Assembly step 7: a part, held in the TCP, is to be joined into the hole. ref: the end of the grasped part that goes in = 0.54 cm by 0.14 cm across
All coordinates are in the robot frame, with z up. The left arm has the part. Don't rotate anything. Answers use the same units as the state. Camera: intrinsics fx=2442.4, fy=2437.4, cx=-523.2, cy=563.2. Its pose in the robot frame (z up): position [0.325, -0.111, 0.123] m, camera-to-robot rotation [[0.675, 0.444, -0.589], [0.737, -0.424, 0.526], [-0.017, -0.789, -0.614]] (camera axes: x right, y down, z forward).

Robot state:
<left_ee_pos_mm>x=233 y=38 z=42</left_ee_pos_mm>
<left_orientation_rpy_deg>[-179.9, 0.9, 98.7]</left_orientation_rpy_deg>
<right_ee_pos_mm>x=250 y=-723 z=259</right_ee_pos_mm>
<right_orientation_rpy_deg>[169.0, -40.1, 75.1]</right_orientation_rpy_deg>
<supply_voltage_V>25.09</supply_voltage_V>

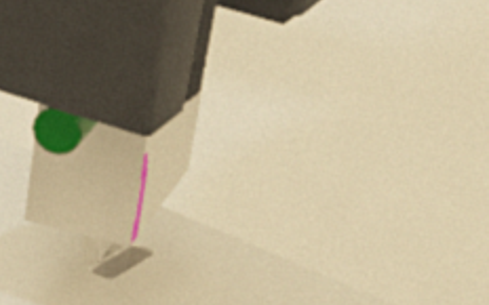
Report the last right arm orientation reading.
[169.0, -40.1, 75.1]

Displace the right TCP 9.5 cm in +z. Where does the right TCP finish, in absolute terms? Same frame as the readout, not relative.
x=250 y=-723 z=354
